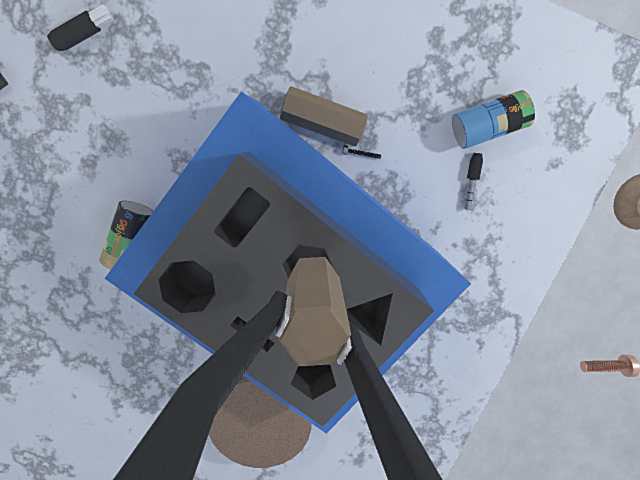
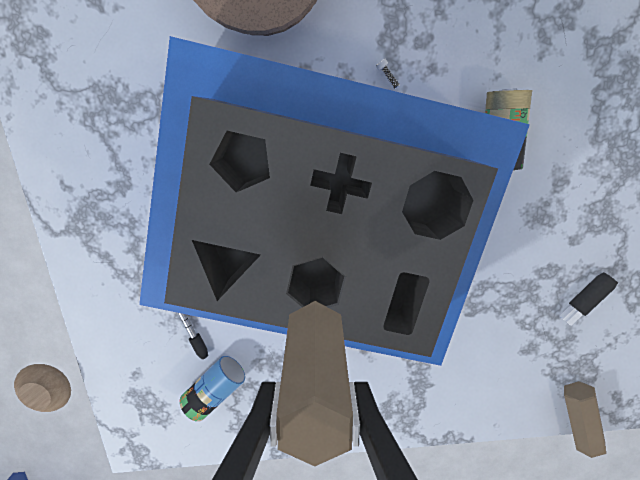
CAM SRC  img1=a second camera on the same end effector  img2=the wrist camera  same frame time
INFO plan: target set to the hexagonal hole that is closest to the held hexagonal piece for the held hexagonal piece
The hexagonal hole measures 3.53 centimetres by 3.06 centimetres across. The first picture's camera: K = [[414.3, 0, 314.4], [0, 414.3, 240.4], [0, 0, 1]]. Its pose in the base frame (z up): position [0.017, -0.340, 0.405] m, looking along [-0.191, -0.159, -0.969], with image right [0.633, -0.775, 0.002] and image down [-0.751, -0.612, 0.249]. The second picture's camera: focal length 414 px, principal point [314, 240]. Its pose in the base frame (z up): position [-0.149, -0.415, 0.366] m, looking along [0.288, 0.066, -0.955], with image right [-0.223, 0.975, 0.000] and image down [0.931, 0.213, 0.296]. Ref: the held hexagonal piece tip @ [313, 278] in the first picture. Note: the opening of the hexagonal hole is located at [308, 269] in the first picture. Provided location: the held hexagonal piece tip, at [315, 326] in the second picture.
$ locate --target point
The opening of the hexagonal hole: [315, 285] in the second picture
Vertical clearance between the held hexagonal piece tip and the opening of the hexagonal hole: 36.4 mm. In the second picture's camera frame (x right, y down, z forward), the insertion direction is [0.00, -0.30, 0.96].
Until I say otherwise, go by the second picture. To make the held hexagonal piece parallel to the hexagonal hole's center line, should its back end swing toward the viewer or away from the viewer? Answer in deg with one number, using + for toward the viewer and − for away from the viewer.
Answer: 1

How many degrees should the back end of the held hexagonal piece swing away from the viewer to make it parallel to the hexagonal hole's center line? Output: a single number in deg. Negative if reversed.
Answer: -1

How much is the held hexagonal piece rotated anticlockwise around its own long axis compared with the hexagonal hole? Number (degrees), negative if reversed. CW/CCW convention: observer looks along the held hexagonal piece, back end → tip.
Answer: 13

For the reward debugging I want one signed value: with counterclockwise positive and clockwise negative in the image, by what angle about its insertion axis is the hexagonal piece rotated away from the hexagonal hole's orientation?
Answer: 13°

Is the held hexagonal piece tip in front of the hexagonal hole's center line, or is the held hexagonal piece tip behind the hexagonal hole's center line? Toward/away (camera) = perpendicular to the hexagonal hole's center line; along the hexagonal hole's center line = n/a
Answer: behind

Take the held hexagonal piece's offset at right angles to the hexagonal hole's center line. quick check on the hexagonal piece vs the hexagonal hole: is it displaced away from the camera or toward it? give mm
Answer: away from the camera, 7 mm
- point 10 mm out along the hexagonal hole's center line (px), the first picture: [307, 274]
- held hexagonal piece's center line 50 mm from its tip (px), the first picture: [314, 313]
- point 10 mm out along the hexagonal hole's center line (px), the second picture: [316, 292]
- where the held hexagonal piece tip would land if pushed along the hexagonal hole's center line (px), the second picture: [315, 296]
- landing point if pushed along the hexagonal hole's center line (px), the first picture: [313, 260]
